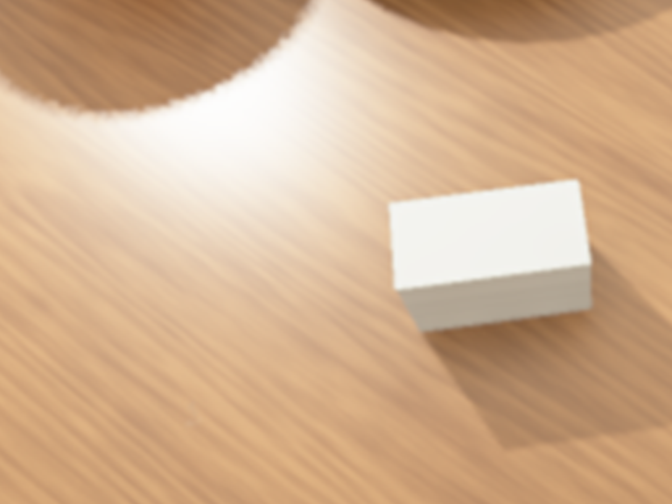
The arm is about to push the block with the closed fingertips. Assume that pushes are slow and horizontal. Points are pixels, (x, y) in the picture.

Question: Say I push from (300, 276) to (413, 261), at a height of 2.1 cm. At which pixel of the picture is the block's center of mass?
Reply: (495, 258)

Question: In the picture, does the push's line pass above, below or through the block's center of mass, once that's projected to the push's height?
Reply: Through it

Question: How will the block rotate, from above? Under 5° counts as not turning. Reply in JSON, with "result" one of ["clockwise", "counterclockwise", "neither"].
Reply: {"result": "neither"}
